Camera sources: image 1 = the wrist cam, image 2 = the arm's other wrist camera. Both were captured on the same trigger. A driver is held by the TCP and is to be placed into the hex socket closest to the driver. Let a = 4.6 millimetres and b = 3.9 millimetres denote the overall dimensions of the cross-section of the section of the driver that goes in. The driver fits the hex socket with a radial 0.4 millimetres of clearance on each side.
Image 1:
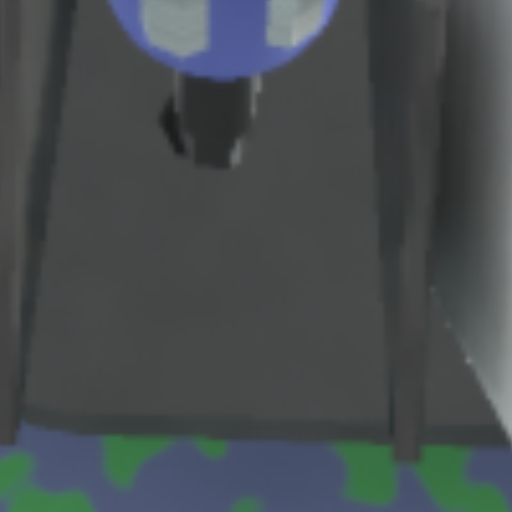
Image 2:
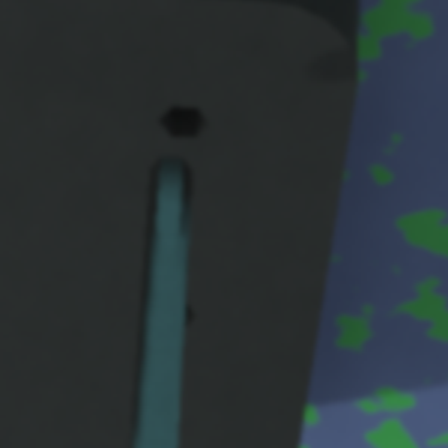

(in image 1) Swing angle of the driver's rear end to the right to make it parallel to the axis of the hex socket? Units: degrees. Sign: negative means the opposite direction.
0.0
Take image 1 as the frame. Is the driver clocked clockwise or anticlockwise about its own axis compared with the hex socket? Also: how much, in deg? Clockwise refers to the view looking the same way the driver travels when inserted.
clockwise, 0.9°
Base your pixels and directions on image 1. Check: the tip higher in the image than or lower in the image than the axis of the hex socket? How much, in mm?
lower, 2 mm
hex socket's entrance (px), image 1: (200, 119)
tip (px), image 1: (215, 135)
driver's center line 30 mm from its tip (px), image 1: (219, 39)
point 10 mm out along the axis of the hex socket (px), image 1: (200, 90)
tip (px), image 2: (171, 167)
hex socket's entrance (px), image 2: (184, 122)
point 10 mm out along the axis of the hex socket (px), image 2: (179, 196)
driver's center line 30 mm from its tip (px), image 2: (155, 410)
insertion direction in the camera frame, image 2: [0.04, -0.90, 0.44]
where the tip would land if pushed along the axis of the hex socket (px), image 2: (175, 106)
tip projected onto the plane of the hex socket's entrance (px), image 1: (214, 158)
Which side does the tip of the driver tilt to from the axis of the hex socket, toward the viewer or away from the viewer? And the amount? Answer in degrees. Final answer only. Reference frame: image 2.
0.0°
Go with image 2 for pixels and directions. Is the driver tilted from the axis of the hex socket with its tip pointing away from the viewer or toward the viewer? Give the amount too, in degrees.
0.0°
